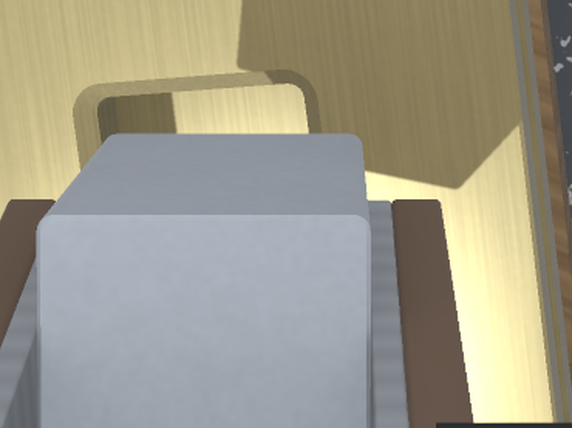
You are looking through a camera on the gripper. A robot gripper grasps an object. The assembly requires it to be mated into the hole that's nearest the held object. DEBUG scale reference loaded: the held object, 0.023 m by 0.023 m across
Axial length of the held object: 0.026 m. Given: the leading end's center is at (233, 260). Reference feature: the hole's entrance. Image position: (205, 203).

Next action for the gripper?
Swing the object's back end 12.5 deg to the left and 3.5 deg toward the bottom of the picture, pivoting on its leading end. Turn it 6.8 deg anticlockwise, as seen from its back end. Move the object 10 mm to the left and 3 mm toward the bottom of the picture. Then slide it straight in.
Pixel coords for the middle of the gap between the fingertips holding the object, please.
(226, 278)
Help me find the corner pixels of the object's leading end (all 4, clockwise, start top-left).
(104, 133), (362, 133), (362, 387), (105, 387)
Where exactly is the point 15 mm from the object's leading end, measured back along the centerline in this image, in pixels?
(218, 321)
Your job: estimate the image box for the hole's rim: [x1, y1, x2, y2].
[87, 86, 325, 313]
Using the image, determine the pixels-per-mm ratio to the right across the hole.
8.8
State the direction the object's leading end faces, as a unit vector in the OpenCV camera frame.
[0.00, -0.03, 1.00]
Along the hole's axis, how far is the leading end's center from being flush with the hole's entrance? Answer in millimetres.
22 mm
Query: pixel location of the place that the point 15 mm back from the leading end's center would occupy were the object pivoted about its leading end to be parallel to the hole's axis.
(177, 330)
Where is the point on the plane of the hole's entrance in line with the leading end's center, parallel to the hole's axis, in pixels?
(295, 184)
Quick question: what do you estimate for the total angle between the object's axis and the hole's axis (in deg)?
13.0
